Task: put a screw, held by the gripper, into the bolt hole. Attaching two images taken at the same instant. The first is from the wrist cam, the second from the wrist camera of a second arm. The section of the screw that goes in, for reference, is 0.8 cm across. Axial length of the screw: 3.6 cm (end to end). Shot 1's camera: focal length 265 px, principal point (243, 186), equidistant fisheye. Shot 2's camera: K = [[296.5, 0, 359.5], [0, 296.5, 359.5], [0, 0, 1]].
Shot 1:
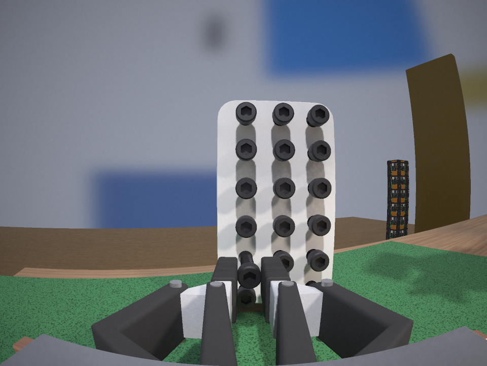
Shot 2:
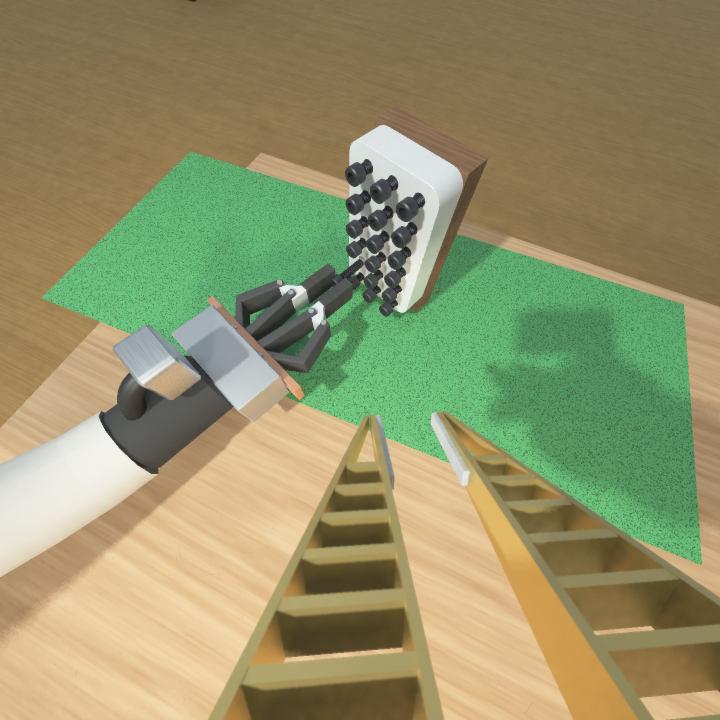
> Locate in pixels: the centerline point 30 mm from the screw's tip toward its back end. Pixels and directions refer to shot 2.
(338, 280)
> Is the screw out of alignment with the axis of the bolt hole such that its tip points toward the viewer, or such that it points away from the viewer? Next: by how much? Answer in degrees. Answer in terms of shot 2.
Away, 0.5°
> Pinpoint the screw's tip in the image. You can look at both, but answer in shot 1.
(246, 259)
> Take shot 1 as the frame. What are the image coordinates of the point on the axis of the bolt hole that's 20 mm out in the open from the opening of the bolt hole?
(246, 266)
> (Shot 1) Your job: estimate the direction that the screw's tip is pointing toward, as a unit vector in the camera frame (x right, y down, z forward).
[-0.03, 0.00, 1.00]
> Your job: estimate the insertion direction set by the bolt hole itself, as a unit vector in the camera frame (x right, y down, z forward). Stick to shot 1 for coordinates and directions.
[-0.02, 0.00, 1.00]
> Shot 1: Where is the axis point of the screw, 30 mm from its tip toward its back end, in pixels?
(249, 274)
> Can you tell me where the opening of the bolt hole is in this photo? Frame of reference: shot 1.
(245, 257)
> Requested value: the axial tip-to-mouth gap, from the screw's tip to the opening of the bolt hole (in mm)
2.4 mm
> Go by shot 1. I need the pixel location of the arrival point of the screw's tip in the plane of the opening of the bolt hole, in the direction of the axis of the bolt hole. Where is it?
(246, 258)
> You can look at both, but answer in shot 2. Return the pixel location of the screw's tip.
(361, 262)
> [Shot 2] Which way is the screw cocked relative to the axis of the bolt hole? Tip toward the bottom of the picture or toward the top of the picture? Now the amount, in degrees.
Up, 0.8°
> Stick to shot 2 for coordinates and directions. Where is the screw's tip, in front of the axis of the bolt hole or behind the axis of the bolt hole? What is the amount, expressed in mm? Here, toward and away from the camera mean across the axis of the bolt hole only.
0.0 mm
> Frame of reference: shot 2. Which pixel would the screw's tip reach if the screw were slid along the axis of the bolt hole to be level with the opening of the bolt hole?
(362, 261)
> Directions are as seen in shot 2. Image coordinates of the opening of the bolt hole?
(362, 260)
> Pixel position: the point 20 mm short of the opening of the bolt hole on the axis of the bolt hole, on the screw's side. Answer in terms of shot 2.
(347, 272)
